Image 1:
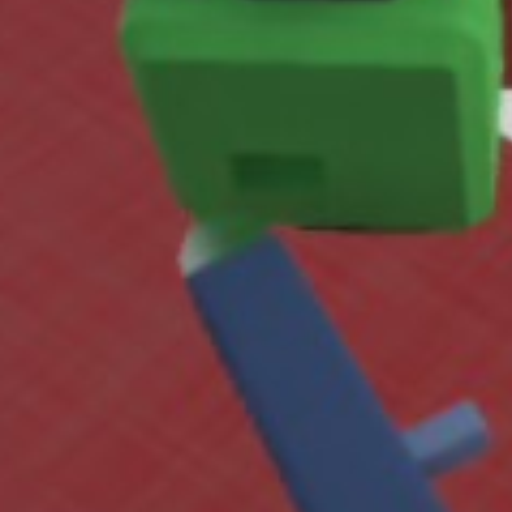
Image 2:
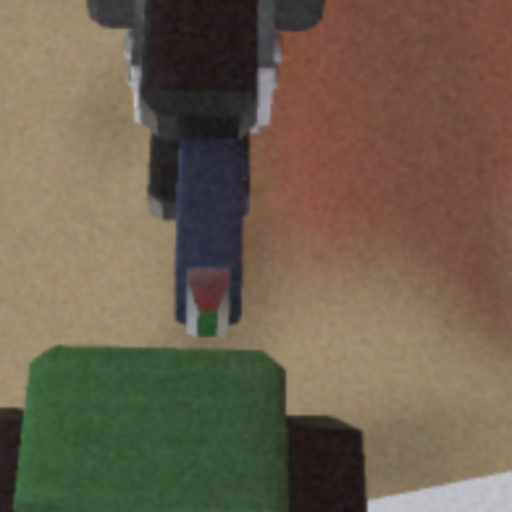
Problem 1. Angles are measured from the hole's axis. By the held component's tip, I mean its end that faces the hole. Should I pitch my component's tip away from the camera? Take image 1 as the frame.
No.
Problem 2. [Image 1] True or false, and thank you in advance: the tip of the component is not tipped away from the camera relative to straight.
False
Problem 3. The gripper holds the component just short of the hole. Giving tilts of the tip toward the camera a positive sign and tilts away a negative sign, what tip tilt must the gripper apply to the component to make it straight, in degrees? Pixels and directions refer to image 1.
+8.1°
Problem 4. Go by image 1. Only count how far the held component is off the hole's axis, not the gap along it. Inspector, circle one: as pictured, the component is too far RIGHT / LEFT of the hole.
Left
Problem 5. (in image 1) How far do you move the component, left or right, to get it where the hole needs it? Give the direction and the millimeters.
4 mm right
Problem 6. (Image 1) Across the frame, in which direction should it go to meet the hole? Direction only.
right
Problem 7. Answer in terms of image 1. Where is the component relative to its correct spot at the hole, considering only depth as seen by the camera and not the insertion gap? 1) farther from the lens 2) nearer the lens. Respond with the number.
1
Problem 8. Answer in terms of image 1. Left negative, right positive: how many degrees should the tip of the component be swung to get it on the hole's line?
30.4°
